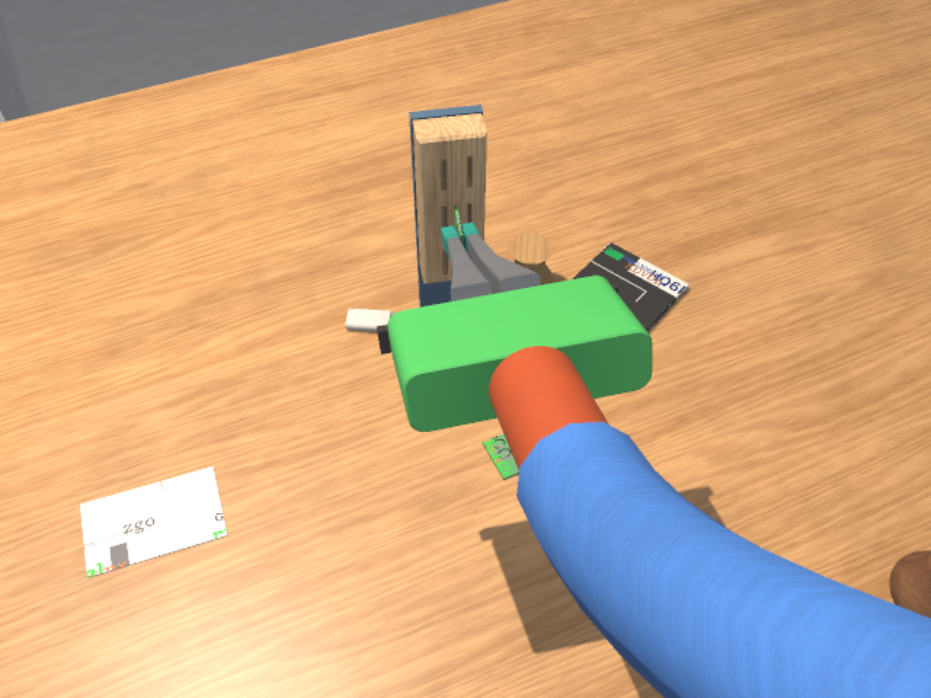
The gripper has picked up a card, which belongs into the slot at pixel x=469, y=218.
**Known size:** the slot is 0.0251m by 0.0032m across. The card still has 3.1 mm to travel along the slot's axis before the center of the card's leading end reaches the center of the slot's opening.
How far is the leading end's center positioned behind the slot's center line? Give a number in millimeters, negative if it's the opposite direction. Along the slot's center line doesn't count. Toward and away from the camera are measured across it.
-3.9
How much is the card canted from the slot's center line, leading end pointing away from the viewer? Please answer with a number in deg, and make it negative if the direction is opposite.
+7
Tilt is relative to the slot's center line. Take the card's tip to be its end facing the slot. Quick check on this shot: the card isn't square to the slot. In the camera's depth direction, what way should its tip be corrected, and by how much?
Toward the camera, 7°
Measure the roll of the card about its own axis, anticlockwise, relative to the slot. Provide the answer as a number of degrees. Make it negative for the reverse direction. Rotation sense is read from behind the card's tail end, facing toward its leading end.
+2
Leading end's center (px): [456, 220]
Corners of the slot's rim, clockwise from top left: [467, 204], [471, 204], [471, 232], [466, 232]
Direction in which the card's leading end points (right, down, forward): [-0.12, -0.69, 0.71]
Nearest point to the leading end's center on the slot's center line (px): [470, 221]
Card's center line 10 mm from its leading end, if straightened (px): [459, 231]
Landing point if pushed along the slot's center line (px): [455, 217]
